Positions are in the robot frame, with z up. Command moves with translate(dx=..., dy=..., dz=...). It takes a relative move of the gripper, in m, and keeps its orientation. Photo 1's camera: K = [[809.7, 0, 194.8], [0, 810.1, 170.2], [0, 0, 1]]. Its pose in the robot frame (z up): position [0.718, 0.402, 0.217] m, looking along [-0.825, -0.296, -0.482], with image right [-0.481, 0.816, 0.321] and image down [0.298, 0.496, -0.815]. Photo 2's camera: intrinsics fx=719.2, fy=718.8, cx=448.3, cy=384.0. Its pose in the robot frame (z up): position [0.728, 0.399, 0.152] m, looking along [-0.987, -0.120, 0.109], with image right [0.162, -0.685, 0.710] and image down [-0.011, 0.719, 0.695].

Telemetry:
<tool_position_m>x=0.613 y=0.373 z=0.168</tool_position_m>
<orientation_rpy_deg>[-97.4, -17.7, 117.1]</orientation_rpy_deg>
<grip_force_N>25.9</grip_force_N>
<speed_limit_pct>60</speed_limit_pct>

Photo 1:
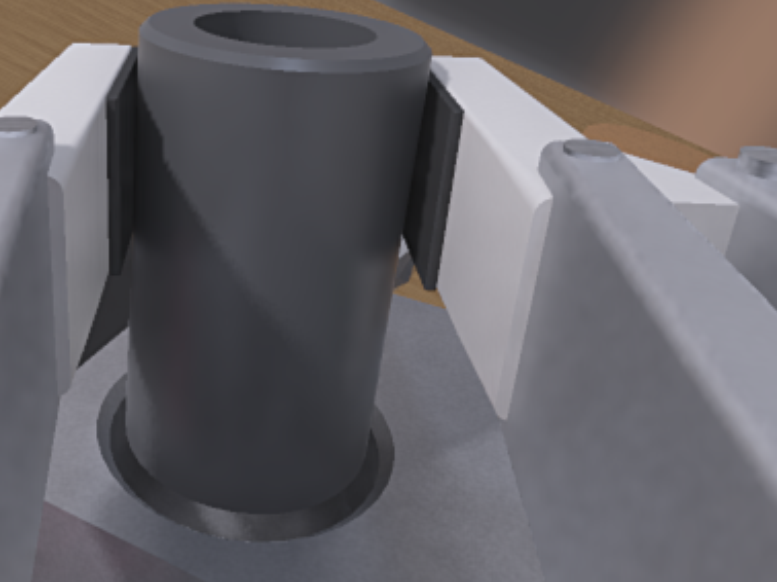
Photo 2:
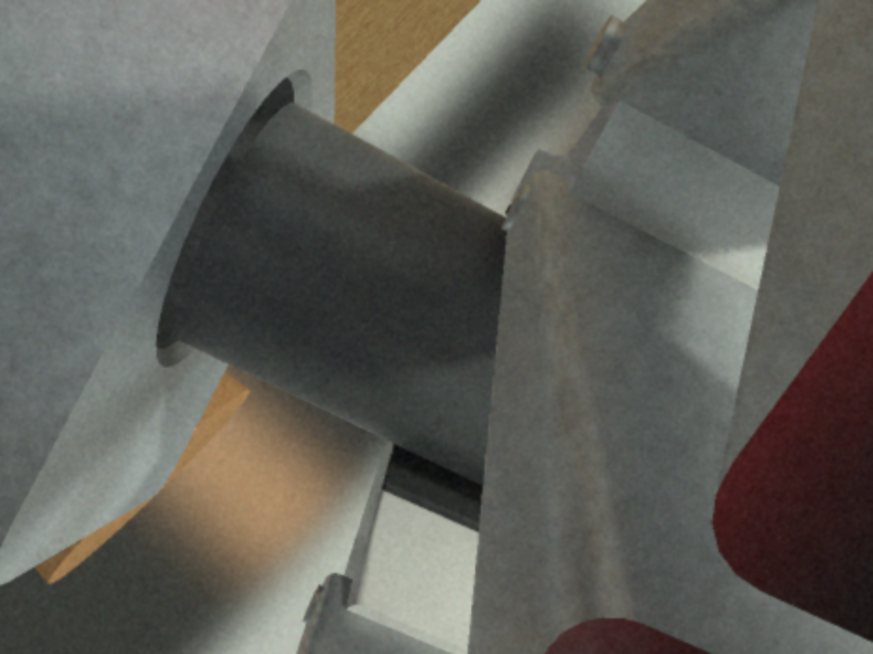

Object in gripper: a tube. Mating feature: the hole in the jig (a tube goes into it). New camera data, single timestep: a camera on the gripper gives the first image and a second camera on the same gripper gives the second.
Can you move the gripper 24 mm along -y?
translate(dx=0.000, dy=-0.024, dz=0.000)
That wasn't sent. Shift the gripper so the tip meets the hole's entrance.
translate(dx=0.000, dy=0.000, dz=0.000)
